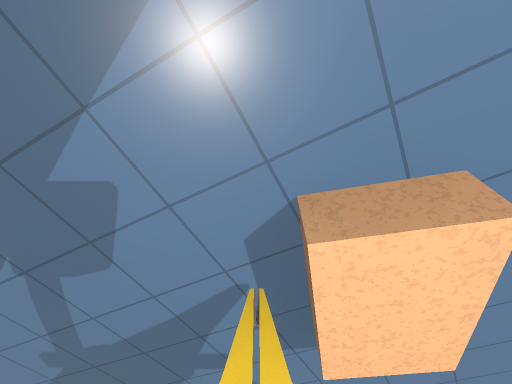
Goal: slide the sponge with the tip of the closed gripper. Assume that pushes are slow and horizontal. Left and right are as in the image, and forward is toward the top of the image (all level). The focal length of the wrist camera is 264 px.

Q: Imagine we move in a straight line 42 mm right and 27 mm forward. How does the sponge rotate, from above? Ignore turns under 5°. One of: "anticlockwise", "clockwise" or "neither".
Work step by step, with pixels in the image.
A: The push goes from [256, 290] to [348, 254].
In the image, it goes mostly right.
The center of mass is at [383, 291]. Projected to the push's height, it's at [379, 282].
The push's line passes above the center of mass.
Pushing right, above the center of mass, turns it clockwise.
Answer: clockwise
